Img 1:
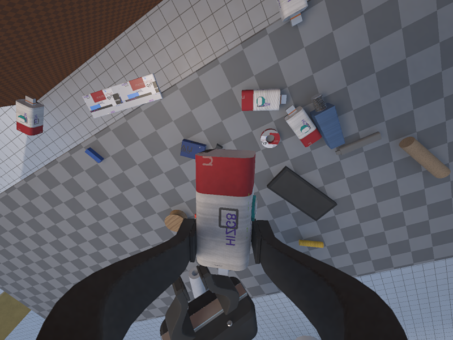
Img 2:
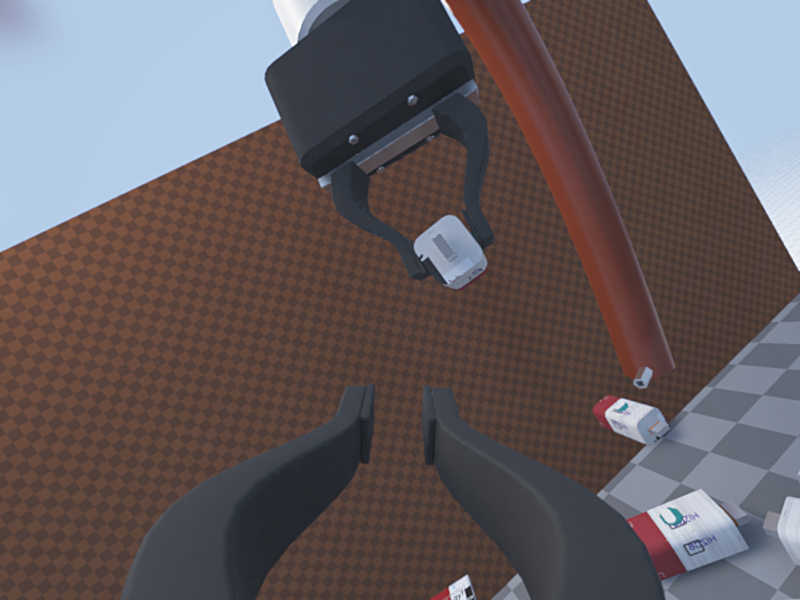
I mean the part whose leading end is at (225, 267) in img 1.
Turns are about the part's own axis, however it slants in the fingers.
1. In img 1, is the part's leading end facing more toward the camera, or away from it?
Away

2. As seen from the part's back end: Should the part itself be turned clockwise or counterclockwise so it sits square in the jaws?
Counterclockwise

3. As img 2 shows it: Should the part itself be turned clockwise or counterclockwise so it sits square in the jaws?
Clockwise

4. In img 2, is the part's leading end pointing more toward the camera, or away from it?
Toward

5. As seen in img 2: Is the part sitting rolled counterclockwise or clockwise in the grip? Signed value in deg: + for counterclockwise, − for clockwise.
11
